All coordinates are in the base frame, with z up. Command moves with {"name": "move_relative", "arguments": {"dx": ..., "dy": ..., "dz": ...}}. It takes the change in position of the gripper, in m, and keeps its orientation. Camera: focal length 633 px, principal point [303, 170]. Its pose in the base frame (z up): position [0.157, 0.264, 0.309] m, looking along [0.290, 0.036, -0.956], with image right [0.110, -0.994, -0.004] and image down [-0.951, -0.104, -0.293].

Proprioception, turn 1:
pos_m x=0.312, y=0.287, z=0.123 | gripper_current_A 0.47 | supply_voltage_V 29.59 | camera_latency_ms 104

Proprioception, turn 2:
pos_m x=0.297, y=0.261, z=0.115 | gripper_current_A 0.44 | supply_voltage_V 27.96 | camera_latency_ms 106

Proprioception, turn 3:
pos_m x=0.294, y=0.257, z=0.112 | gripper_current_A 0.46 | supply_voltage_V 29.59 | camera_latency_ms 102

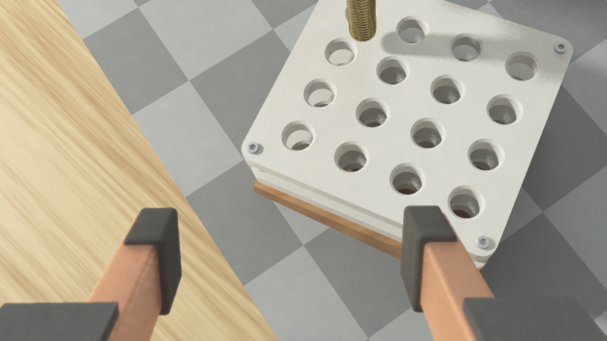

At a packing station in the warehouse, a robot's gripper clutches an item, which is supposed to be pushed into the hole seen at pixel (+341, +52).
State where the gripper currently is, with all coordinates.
x=0.294, y=0.257, z=0.112
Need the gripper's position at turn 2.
x=0.297, y=0.261, z=0.115
